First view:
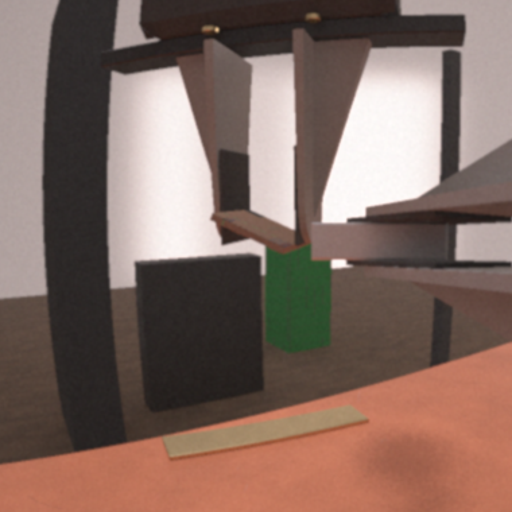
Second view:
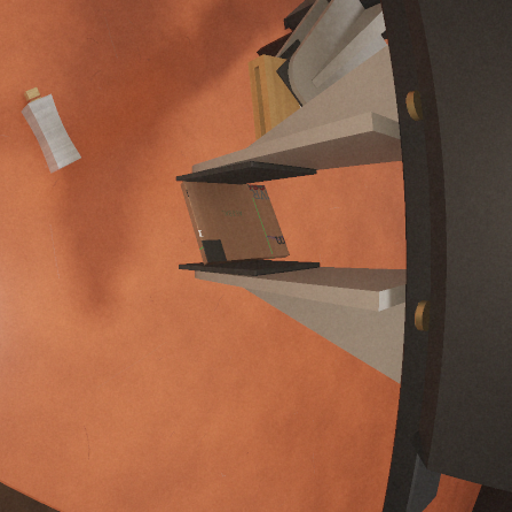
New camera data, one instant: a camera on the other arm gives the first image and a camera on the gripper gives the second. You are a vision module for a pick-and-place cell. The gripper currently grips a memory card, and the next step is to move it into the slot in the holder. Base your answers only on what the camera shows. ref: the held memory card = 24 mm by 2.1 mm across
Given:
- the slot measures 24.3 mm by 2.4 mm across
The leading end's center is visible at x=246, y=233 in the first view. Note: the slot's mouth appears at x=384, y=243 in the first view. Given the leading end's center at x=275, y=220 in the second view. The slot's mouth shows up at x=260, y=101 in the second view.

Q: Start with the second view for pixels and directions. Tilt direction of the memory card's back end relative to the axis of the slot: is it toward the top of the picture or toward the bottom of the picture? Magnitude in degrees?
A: up, 3.9 degrees
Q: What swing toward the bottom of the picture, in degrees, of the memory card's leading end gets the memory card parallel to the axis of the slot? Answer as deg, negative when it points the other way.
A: -3.9
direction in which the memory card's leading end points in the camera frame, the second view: [0.82, -0.03, 0.58]
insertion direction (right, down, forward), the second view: [0.87, -0.08, 0.48]
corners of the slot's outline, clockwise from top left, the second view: x=254, y=67, x=258, y=65, x=266, y=137, x=261, y=138
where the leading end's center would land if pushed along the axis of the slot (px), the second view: x=276, y=220
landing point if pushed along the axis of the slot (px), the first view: x=245, y=233
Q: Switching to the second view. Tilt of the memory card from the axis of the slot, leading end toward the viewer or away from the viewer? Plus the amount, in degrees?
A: away, 5.7 degrees
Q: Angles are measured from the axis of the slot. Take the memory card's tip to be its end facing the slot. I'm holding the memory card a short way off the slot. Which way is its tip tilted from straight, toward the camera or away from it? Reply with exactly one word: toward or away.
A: away
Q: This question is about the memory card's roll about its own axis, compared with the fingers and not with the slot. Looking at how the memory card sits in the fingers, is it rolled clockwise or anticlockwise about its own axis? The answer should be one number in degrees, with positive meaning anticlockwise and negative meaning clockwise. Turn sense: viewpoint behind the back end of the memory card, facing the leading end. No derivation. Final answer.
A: 24.0
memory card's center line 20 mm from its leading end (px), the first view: x=268, y=228
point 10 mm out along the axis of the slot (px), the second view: x=235, y=98
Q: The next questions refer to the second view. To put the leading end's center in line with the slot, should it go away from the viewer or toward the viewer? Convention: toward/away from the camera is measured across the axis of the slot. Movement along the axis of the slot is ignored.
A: away
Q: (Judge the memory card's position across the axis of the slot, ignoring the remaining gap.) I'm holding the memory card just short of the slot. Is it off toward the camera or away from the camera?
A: It's off toward the camera.
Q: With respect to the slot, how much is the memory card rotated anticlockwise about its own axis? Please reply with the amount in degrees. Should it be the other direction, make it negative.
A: 24.0
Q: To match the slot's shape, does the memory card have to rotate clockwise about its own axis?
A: yes
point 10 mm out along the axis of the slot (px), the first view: x=386, y=243
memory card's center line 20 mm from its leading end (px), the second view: x=227, y=221
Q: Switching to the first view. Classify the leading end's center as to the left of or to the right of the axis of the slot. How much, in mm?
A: left, 38.6 mm
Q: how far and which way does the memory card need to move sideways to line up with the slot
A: 38.6 mm right
